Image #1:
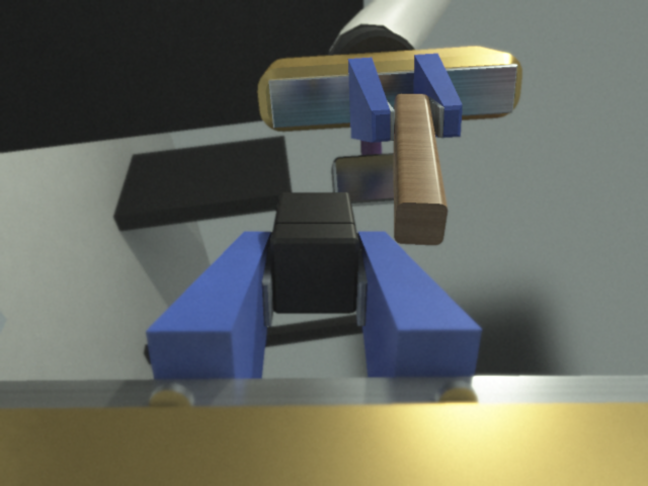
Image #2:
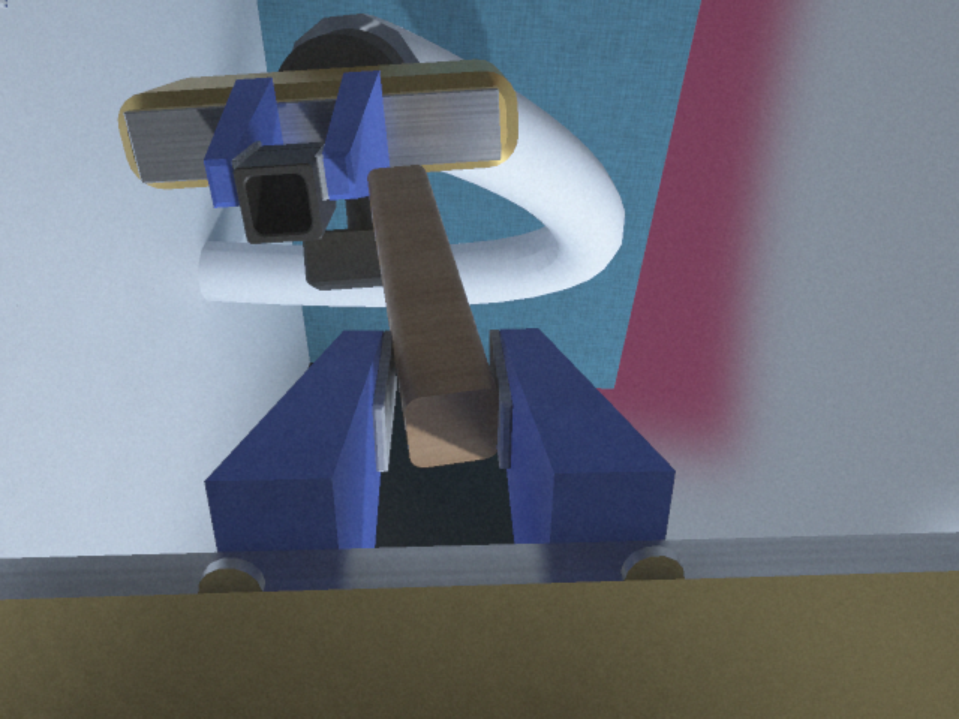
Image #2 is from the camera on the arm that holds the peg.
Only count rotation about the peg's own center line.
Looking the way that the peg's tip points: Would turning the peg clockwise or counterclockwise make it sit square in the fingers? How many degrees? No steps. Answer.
Clockwise, 2°
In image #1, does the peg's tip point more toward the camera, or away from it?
Toward
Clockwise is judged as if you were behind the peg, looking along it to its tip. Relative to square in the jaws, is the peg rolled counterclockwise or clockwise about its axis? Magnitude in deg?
Counterclockwise, 2°
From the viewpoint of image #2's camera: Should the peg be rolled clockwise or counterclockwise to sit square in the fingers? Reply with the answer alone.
Clockwise
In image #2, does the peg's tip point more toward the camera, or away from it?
Away
